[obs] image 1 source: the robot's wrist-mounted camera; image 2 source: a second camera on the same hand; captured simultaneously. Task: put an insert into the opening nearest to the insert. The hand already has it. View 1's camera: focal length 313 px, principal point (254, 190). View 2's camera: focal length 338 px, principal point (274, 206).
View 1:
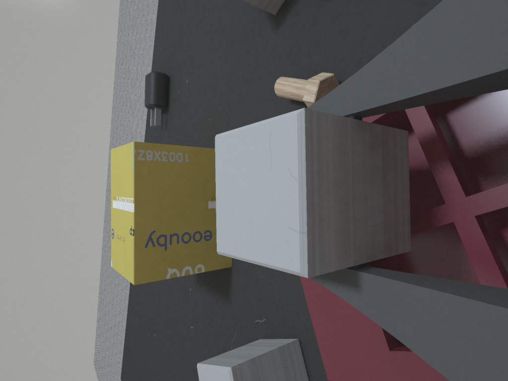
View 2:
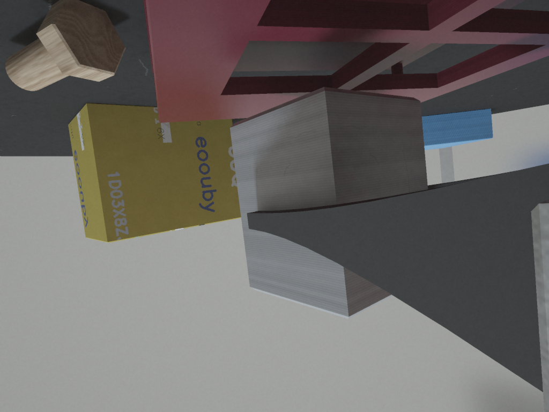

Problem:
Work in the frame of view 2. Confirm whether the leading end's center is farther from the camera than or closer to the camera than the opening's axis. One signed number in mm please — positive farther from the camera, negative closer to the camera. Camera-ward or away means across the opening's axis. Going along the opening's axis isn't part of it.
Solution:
+5.4
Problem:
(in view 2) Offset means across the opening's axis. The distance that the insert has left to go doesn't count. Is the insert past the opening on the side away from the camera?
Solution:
Yes
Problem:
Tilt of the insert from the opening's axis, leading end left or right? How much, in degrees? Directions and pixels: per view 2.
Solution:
0 degrees
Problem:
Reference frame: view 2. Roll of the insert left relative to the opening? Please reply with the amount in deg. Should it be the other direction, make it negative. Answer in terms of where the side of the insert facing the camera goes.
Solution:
-21
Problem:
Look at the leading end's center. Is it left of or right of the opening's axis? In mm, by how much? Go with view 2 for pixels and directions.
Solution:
4.2 mm right
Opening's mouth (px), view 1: (374, 173)
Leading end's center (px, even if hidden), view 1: (359, 191)
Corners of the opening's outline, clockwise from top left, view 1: (323, 152), (402, 103), (445, 203), (351, 235)
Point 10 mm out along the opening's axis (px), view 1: (359, 173)
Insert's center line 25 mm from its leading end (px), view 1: (313, 192)
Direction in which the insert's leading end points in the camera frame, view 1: [0.79, -0.01, 0.62]
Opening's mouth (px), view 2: (301, 72)
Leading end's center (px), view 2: (321, 110)
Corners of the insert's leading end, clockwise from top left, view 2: (234, 122), (323, 86), (413, 97), (319, 124)
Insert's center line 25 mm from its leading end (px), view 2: (330, 198)
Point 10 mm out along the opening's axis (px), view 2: (305, 110)
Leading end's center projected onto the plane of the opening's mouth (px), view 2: (317, 76)
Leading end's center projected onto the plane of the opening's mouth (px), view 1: (373, 191)
